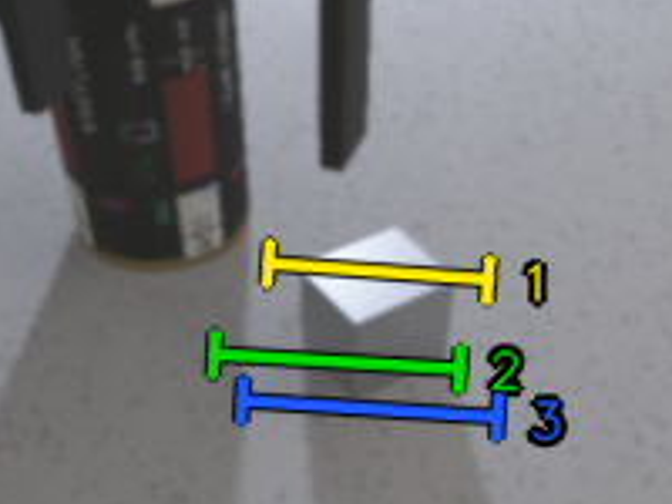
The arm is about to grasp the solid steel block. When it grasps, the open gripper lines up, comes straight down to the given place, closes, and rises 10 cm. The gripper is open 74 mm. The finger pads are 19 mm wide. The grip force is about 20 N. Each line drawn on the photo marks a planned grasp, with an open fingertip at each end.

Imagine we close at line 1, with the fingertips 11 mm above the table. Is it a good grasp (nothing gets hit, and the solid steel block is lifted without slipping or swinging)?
No.
